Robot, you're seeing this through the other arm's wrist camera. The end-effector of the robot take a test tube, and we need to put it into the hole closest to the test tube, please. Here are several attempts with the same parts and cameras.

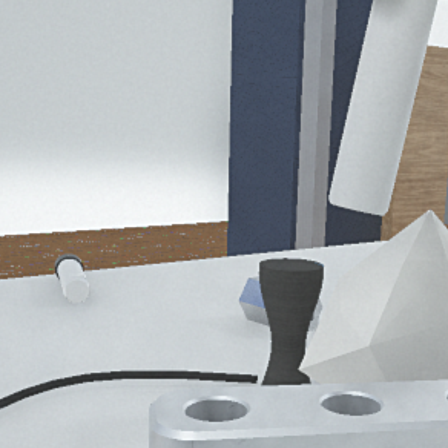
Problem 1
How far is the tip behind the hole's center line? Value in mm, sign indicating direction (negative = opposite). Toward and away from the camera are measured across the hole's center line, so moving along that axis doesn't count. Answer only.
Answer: -4
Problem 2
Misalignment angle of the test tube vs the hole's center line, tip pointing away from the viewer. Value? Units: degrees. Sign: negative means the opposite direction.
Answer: -4
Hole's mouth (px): [351, 402]

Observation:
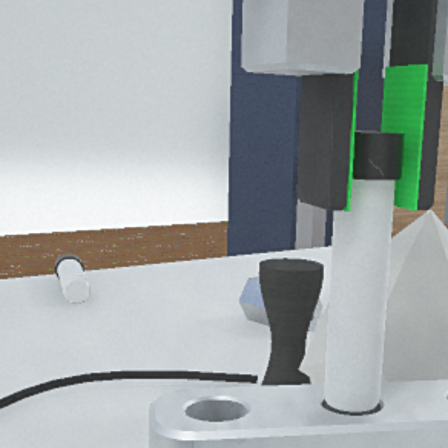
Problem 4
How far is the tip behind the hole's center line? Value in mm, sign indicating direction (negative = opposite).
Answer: 0
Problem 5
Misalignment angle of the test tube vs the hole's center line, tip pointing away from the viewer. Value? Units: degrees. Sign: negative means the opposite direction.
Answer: 0
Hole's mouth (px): [351, 402]

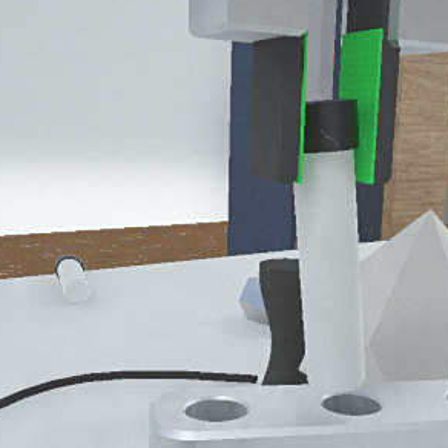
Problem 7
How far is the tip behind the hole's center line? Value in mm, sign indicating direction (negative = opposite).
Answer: -4
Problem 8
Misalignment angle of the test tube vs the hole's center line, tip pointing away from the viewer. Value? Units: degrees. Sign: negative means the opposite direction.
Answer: 3
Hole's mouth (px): [351, 402]
